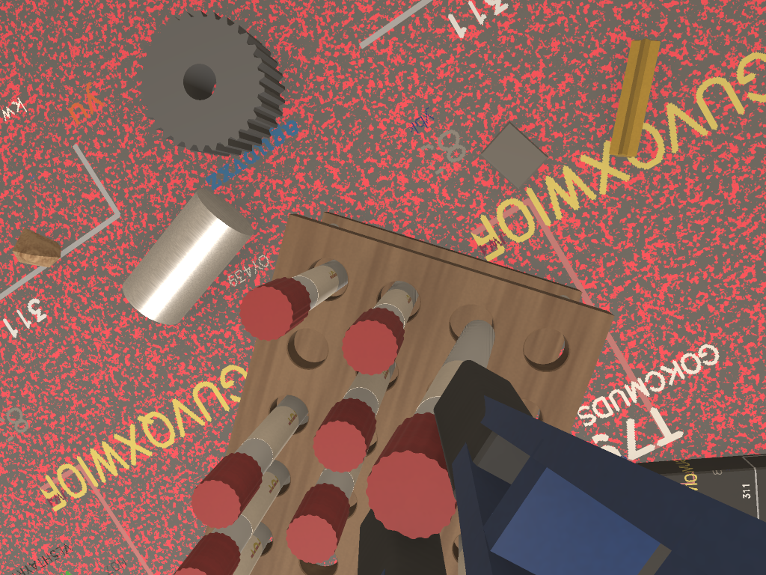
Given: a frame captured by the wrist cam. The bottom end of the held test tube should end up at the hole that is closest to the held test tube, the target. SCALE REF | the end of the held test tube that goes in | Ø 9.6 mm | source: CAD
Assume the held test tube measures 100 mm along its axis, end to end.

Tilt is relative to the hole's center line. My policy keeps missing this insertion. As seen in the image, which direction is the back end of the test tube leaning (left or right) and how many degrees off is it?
Left, 6.8 degrees

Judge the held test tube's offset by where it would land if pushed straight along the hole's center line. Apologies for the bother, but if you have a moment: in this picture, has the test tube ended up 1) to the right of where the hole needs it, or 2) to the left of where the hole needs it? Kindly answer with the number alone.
1

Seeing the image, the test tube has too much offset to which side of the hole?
The right

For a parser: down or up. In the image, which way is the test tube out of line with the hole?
down
